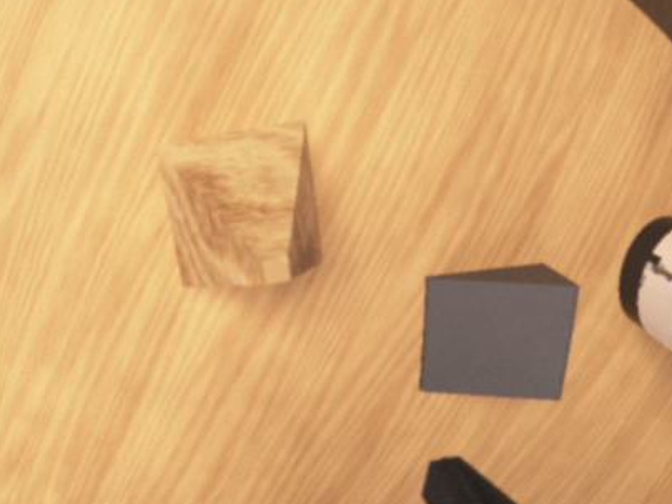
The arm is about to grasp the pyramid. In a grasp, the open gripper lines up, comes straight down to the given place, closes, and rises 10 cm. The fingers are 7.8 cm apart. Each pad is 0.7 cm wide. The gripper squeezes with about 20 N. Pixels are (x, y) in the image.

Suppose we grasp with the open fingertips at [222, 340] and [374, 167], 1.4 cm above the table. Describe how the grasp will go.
It slips out as the fingers close.
